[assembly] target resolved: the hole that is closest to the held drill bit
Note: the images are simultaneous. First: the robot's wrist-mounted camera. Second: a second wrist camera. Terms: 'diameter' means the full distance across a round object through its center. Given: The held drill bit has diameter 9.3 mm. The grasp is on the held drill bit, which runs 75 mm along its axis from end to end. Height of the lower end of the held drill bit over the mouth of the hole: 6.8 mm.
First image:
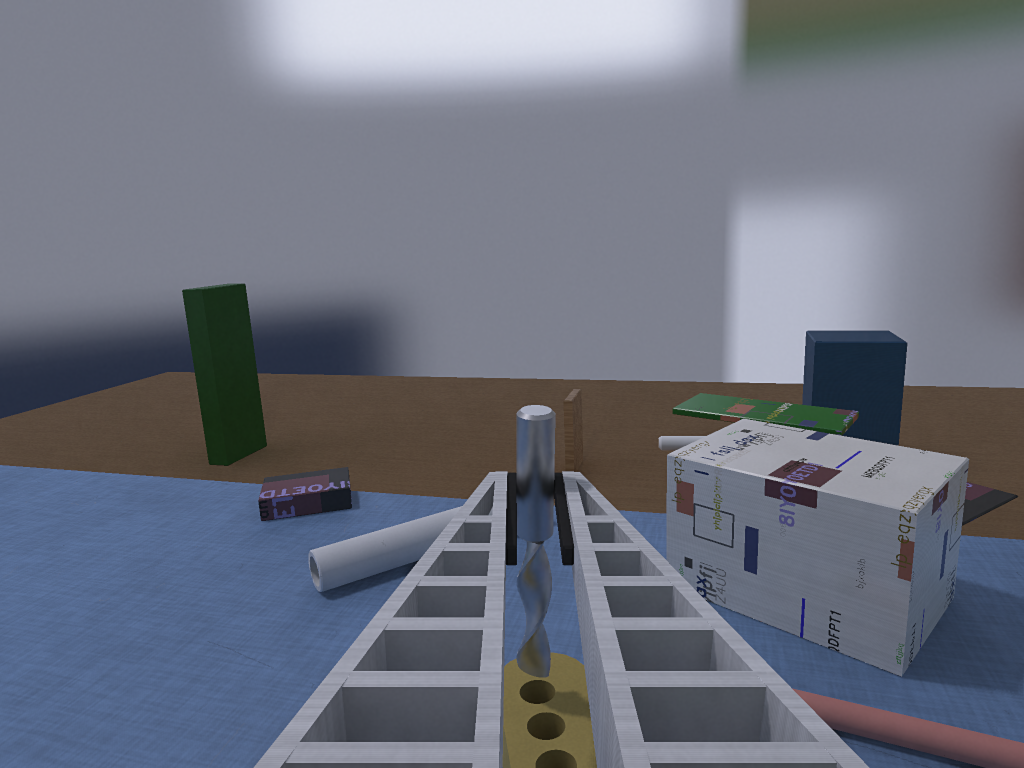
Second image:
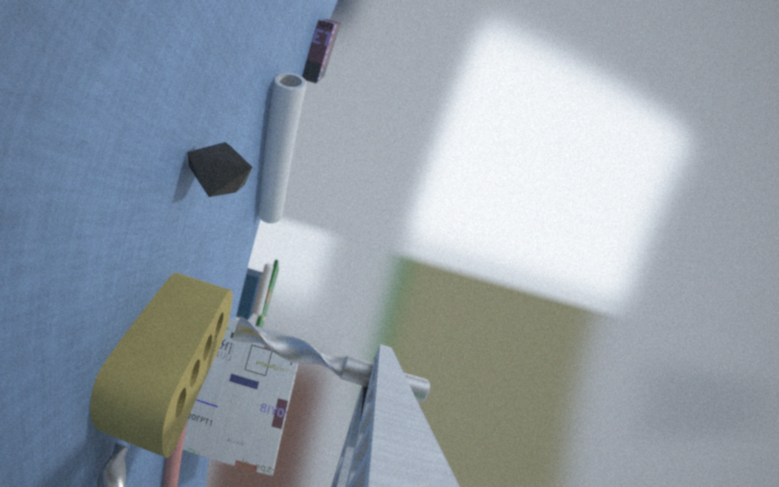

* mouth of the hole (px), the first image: [537, 691]
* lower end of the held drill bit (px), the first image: [533, 670]
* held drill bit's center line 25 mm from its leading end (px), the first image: [534, 590]
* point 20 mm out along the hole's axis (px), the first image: [534, 626]
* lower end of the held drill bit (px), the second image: [236, 328]
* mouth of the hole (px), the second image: [219, 324]
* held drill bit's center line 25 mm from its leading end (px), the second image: [299, 352]
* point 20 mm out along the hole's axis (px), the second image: [270, 340]
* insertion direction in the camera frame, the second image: [-0.95, -0.28, -0.16]
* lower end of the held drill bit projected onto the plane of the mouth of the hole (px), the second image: [219, 323]
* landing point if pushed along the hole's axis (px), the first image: [534, 691]
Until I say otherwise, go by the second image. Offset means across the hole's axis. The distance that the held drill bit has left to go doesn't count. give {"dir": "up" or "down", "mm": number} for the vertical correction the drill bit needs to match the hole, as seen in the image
{"dir": "down", "mm": 0.7}
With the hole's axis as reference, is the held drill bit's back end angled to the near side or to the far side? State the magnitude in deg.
1.9° to the near side
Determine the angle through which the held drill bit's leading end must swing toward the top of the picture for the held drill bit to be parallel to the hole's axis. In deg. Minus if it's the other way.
-4.4
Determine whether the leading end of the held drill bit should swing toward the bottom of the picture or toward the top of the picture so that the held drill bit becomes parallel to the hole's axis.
down
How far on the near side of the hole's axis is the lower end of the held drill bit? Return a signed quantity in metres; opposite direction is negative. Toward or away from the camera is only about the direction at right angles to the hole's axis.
0.0005
